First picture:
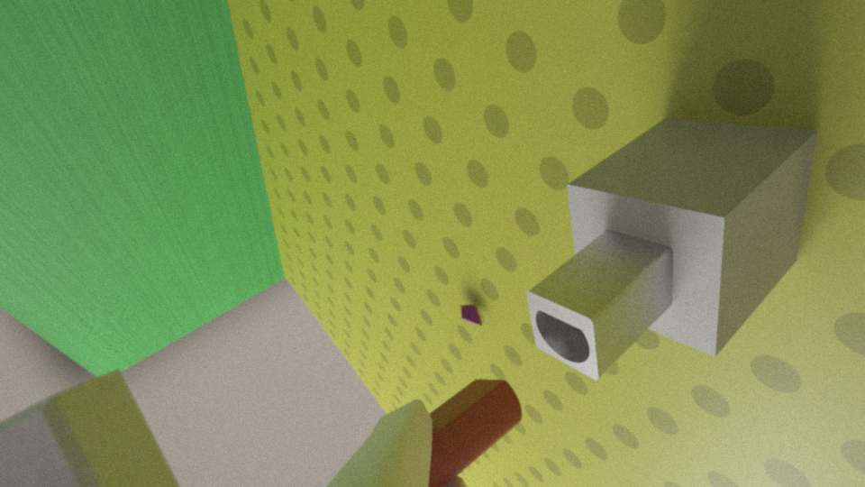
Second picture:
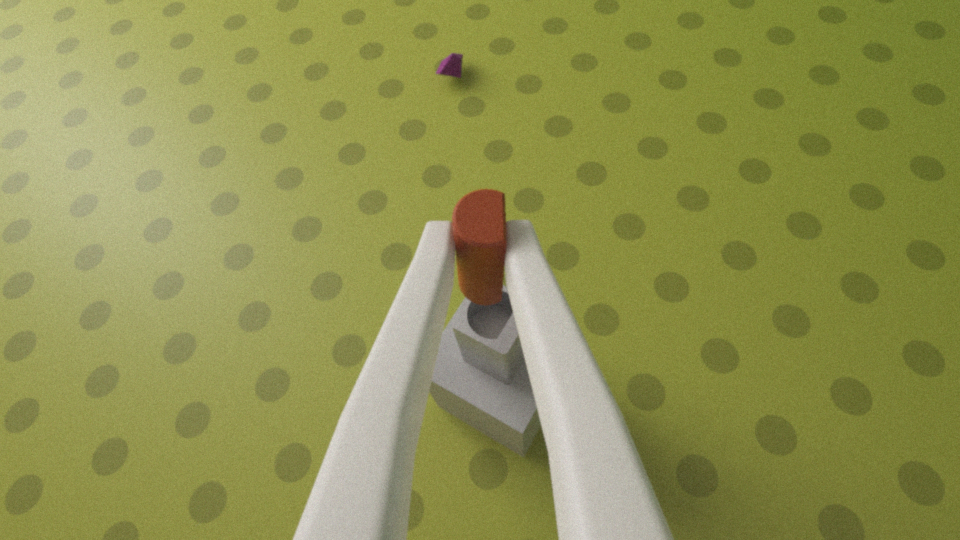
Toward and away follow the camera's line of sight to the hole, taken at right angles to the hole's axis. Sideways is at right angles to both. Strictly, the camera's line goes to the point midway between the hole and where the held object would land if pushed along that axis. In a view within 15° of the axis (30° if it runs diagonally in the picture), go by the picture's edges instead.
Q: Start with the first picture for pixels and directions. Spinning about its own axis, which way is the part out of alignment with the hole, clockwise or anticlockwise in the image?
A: It's out anticlockwise.
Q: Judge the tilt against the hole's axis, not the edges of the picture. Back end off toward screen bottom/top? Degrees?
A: Toward screen top, 3.0°
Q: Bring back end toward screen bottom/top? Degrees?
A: Toward screen bottom, 3.0°
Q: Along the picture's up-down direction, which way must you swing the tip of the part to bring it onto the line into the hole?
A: Upward
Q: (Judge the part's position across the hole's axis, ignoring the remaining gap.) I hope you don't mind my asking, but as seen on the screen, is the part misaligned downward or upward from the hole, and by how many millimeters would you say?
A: Downward, 1 mm
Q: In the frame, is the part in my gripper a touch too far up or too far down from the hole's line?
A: down
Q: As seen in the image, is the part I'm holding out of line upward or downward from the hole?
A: downward
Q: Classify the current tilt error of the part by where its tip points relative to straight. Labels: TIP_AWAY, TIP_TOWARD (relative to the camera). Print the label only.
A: TIP_AWAY
